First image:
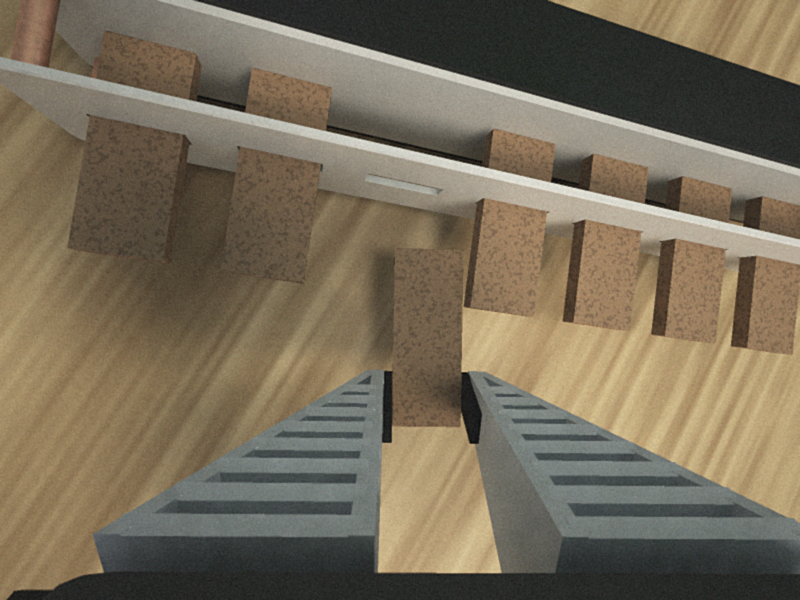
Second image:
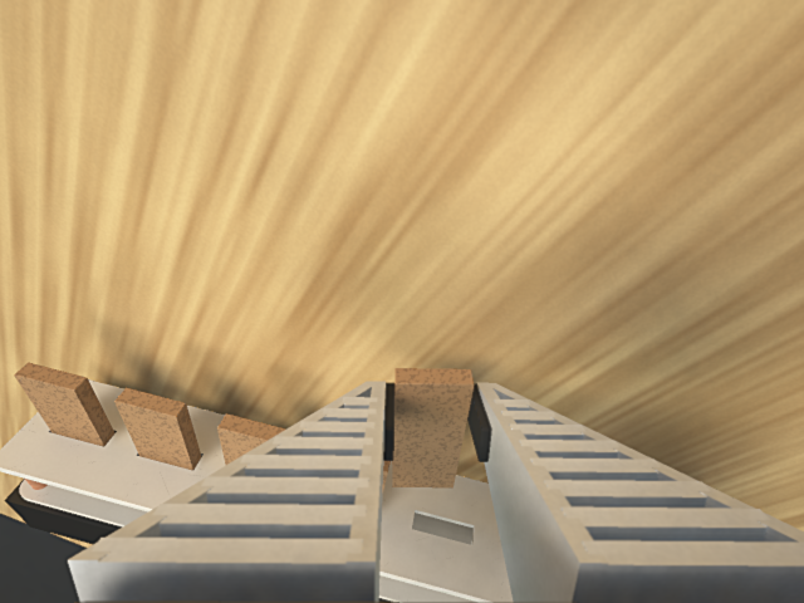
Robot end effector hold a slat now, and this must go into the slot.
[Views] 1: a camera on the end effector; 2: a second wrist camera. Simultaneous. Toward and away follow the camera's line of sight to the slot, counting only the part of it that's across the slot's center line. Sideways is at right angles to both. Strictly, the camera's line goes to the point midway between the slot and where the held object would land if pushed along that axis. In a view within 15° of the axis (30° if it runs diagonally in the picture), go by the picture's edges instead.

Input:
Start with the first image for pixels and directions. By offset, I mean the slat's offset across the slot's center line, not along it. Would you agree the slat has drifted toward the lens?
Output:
No

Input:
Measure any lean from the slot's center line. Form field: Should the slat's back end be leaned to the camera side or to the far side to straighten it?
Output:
The back end should be leaned 2° to the camera side.

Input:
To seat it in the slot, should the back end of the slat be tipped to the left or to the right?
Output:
left

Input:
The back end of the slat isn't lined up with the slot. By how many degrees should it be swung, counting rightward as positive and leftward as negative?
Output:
-7°

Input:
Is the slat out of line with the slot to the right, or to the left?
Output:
right
